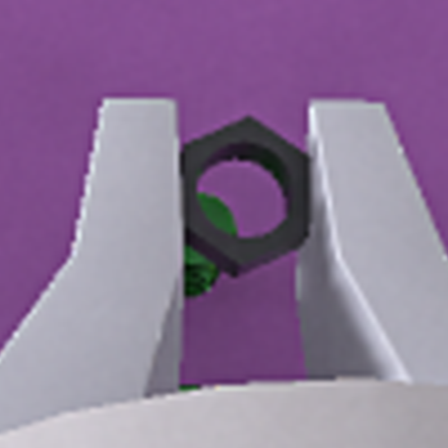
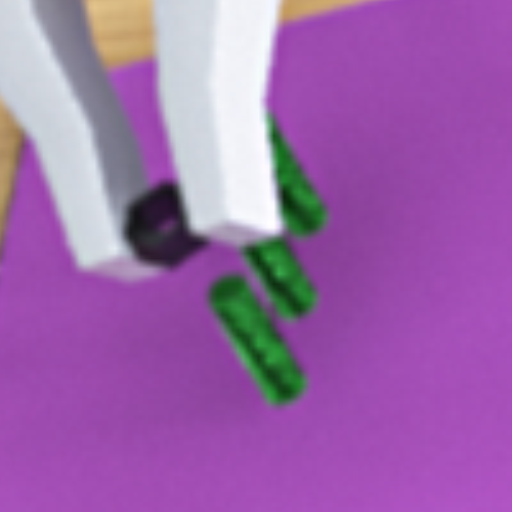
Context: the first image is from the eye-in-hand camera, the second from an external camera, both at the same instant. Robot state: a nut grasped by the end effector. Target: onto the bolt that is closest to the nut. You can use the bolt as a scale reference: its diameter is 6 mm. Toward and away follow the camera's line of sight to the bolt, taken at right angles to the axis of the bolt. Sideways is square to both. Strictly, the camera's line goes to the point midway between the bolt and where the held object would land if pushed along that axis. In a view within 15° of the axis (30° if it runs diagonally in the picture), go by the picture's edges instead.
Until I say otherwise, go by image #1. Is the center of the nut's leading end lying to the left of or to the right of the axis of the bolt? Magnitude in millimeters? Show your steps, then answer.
Leading end at (238, 205), bolt at (200, 228)
Gap along the axis ≈ 10.0 mm
Pushed straight on, it lands at (228, 228)
Its miss has a component of 27.7 px right
Scale that way ≈ 12.47 px/mm
Offset = 27.7 / 12.47 = 2.2 mm
=> right, 2.2 mm
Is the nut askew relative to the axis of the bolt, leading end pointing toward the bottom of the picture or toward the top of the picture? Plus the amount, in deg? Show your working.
Leading end at (238, 205)
10 mm back along its center line: (252, 171)
If it were straight, that would be at (249, 179)
The difference has a component of 7.3 px toward the top of the picture
At about 14.22 px/mm, that's 7.3 / 14.22 = 0.5 mm
Its rear end leans asin(0.5 / 10) = 3° that way, so its leading end points toward the bottom of the picture
=> down, 3 degrees
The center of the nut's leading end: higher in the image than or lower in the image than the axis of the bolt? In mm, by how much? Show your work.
Leading end at (238, 205), bolt at (200, 228)
Gap along the axis ≈ 10.0 mm
Pushed straight on, it lands at (228, 228)
Its miss has a component of 0.2 px toward the bottom of the picture
Scale that way ≈ 12.52 px/mm
Offset = 0.2 / 12.52 = 0.0 mm
=> 0.0 mm
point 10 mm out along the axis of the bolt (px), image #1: (208, 205)
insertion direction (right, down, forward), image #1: [0.00, 0.35, 0.94]
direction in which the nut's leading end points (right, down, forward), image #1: [-0.02, 0.40, 0.92]
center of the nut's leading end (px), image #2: (177, 239)
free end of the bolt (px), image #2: (226, 288)
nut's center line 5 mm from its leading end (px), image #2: (159, 212)
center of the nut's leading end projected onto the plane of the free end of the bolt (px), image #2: (210, 294)
